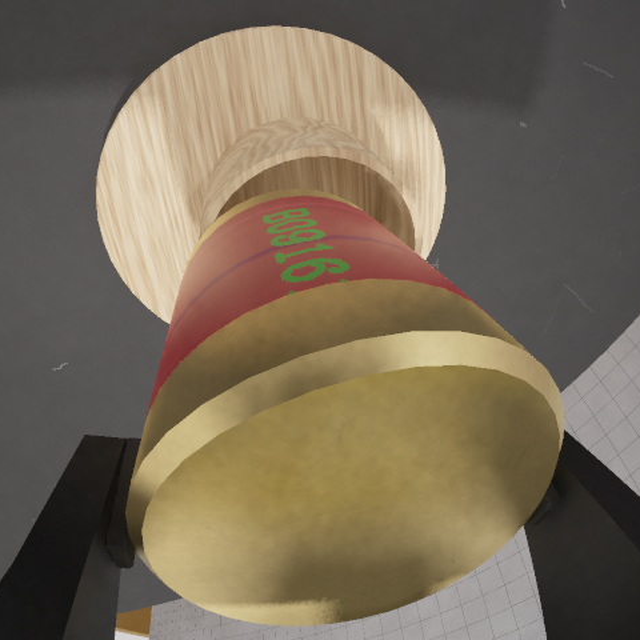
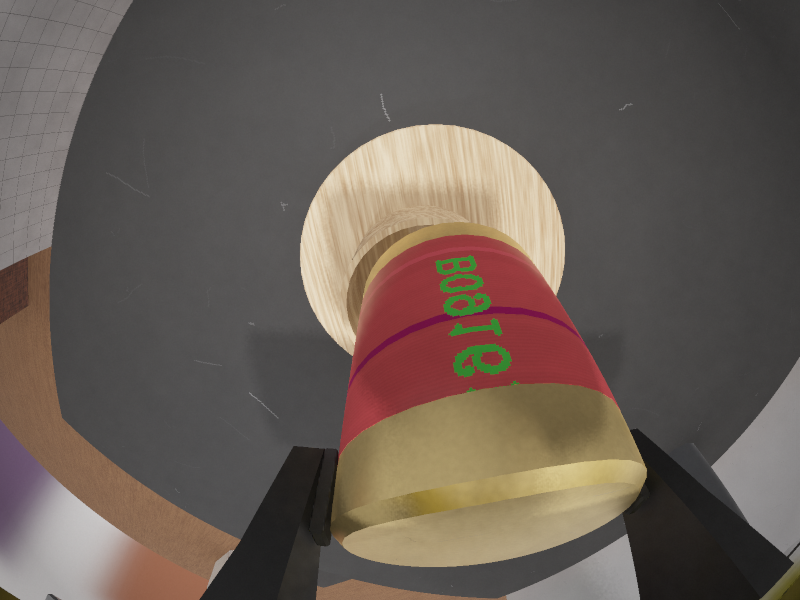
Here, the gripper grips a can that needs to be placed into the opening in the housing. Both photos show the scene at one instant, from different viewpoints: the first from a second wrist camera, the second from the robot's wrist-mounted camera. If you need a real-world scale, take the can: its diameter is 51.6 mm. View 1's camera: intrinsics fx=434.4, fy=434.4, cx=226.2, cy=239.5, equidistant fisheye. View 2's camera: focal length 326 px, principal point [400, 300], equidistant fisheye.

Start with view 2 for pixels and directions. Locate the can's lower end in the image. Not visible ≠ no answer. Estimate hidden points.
[452, 302]
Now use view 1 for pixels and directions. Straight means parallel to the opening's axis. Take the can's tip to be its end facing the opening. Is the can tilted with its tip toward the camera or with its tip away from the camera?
It's tilted 11° with its tip away from the camera.
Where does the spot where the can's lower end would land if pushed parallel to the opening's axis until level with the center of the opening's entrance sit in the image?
[288, 278]
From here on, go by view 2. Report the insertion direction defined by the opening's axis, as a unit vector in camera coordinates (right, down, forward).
[0.00, -0.40, 0.92]
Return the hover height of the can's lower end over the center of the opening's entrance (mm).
8
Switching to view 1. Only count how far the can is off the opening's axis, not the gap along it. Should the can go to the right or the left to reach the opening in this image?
The right
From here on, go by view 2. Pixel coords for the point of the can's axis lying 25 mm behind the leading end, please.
[465, 365]
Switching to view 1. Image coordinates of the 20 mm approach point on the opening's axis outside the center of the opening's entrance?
[329, 310]
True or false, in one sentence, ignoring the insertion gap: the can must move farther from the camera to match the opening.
False, it must not move farther from the camera.
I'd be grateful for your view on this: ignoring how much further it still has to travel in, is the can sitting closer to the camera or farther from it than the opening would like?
farther
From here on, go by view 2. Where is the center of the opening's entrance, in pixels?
[429, 307]
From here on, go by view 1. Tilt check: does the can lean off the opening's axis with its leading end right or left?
Left
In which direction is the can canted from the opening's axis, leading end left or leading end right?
Left
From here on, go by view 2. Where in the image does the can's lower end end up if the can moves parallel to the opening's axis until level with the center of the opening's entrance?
[448, 292]
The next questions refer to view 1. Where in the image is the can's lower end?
[292, 296]
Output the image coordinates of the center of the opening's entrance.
[314, 260]
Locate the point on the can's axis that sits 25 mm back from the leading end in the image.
[310, 352]
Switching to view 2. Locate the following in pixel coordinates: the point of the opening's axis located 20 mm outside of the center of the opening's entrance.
[435, 339]
